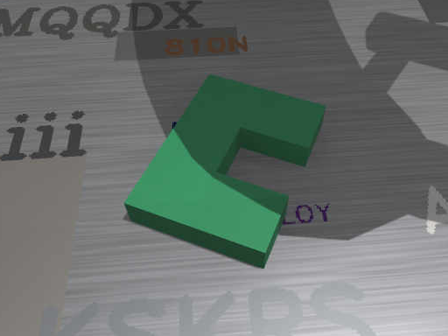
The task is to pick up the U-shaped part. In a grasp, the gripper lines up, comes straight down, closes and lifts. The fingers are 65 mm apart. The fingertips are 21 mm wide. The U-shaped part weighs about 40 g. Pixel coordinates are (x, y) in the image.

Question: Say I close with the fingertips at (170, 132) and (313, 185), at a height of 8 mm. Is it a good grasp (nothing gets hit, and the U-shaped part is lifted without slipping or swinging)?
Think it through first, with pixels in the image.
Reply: Way in: clear.
The fingers overlap it by 5 mm from their tips.
Width at the pads: 25 mm
Once gripped, the pads press on it head-on.
Weight: about 40 g
Center of mass: (227, 158), 13 mm horizontally from the middle of where it's gripped
The pads can hold that.
Answer: Yes.
